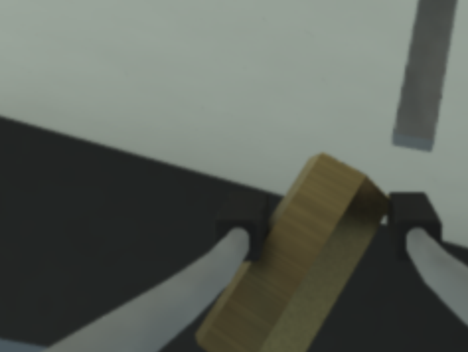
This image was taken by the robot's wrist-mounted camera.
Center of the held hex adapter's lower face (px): (350, 178)
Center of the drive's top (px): (412, 142)
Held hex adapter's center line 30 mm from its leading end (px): (267, 312)
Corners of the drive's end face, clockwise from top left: (392, 132), (435, 140), (431, 152), (391, 145)
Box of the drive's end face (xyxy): [391, 132, 435, 152]
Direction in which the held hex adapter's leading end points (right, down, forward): [0.52, -0.81, 0.27]
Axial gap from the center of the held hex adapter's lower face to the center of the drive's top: 0.015 m
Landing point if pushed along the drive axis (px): (364, 110)
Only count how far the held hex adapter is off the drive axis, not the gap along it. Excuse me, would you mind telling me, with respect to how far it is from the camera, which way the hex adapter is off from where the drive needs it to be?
Too near the camera
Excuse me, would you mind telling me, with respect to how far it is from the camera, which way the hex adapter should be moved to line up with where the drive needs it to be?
Farther from the camera
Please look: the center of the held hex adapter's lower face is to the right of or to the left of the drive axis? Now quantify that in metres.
Left, 0.011 m
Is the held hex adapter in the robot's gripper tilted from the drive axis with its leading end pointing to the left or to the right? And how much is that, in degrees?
Right, 19°
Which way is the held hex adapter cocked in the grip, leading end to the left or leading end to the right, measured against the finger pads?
Right
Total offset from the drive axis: 0.020 m
